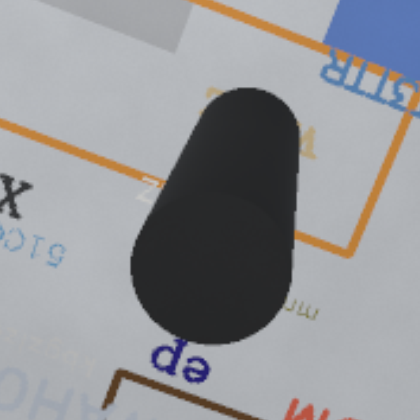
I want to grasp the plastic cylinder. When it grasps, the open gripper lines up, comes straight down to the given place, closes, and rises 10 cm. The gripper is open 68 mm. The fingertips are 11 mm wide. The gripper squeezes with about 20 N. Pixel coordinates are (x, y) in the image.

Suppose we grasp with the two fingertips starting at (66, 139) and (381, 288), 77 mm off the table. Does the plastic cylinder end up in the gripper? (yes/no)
yes
